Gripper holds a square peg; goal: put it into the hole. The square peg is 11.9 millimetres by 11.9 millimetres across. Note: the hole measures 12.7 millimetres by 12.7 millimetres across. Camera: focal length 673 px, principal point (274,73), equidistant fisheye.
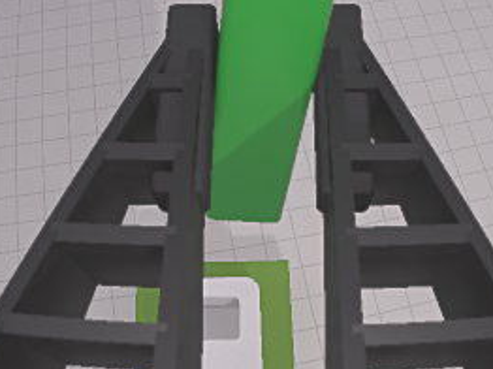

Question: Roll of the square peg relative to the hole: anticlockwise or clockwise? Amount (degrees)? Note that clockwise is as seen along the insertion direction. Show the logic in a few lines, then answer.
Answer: Across its lower end, its midline runs from (206,187) to (280,192)
Matched to the hole, that would run from (206,189) to (280,191)
So it's rolled about 3° clockwise
=> 3° clockwise

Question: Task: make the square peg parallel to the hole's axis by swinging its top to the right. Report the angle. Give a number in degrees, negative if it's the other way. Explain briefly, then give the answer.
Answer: Lower end at (243,190)
30 mm back along its center line: (265,54)
If it were straight, that would be at (239,86)
The difference has a component of 24.7 px to the right
At about 8.12 px/mm, that's 24.7 / 8.12 = 3.0 mm
Its top leans asin(3.0 / 30) = 6° that way, so its lower end points to the left
=> -6

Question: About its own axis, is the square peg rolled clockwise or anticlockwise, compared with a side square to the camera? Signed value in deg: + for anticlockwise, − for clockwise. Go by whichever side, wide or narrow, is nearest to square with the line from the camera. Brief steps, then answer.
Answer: Across its lower end, its midline runs from (206,187) to (280,192)
Square to the camera, that would run from (207,184) to (280,195)
So it's rolled about 6° anticlockwise
=> 6

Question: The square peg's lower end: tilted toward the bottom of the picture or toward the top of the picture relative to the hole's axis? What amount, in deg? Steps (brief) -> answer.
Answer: Lower end at (243,190)
30 mm back along its center line: (265,54)
If it were straight, that would be at (239,86)
The difference has a component of 35.2 px toward the top of the picture
At about 6.69 px/mm, that's 35.2 / 6.69 = 5.3 mm
Its top leans asin(5.3 / 30) = 10° that way, so its lower end points toward the bottom of the picture
=> 10° down

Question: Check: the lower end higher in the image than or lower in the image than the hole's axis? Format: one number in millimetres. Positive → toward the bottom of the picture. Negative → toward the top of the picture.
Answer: 0.1

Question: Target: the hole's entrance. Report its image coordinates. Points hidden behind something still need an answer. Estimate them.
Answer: (216,318)

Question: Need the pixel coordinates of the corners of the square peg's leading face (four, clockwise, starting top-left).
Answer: (208,158), (280,162), (281,223), (204,219)

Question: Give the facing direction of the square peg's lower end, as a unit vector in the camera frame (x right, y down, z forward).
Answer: [-0.12, 0.70, 0.71]

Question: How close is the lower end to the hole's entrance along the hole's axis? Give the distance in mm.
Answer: Can't tell exactly from nearly end-on: about 85 to 105 mm. A look from the side would help.

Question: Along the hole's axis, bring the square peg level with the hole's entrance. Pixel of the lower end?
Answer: (249,319)

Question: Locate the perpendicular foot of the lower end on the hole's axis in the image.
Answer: (186,188)
